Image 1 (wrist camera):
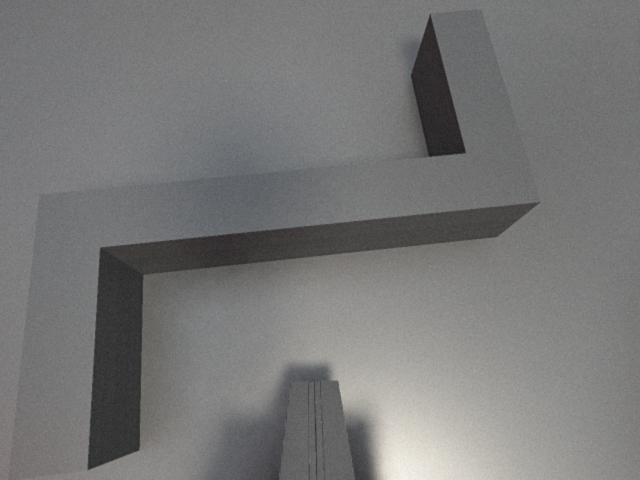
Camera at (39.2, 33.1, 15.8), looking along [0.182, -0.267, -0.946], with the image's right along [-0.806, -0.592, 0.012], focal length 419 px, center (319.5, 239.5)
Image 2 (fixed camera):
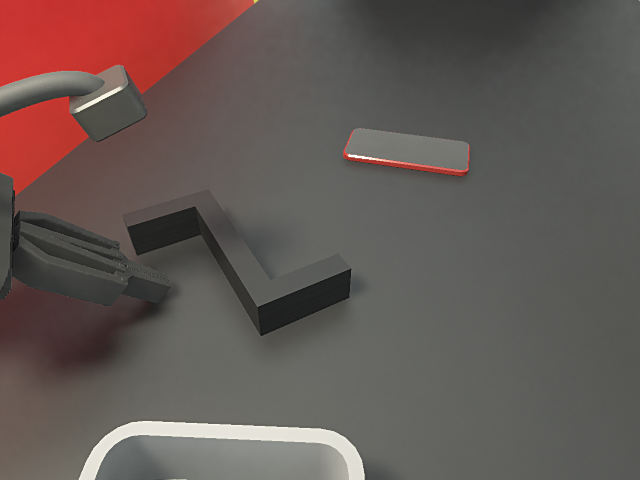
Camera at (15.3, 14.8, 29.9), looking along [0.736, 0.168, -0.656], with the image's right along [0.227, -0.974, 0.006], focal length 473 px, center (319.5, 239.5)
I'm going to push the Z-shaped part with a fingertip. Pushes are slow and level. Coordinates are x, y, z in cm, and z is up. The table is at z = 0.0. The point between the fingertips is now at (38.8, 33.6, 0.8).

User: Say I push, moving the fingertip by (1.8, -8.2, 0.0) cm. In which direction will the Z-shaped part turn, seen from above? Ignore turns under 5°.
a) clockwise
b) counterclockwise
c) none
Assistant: b

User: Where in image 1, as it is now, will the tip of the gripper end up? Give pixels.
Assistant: (402, 196)

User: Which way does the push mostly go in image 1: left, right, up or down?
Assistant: up

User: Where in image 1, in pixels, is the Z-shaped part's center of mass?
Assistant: (293, 218)
